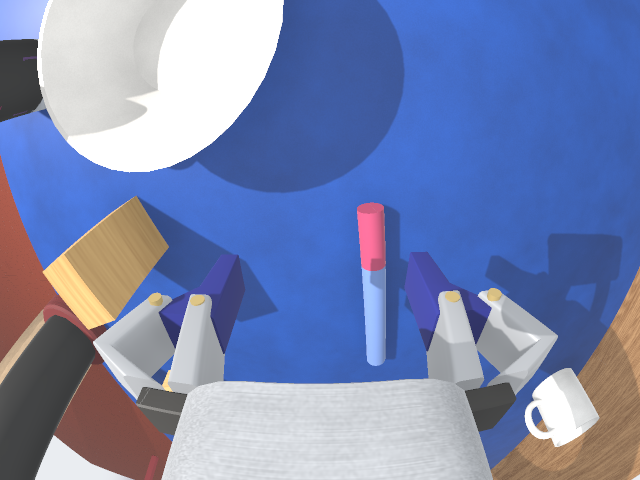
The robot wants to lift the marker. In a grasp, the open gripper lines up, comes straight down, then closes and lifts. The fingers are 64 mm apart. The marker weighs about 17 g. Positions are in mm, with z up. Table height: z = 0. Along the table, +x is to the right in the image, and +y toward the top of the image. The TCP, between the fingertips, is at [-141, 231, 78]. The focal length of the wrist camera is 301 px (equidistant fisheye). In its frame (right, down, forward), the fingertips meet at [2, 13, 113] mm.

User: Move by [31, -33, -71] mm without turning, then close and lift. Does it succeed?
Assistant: Yes.
